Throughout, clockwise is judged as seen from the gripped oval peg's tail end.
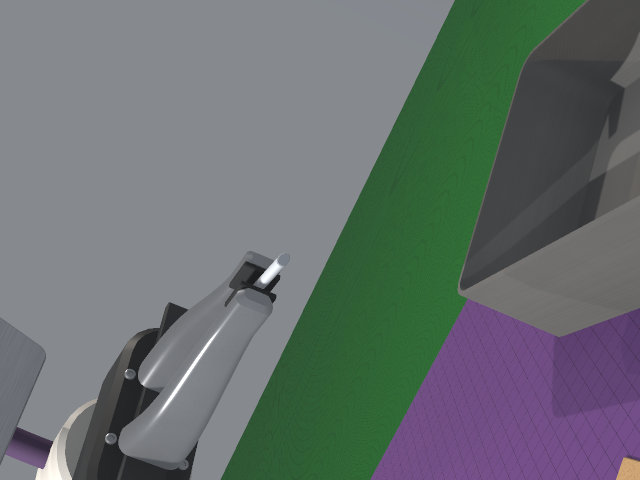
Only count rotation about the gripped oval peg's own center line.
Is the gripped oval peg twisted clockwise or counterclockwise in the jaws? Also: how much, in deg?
Counterclockwise, 24°
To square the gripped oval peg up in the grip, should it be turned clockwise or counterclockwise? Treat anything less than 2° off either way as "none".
Clockwise
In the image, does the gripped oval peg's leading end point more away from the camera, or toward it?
Toward
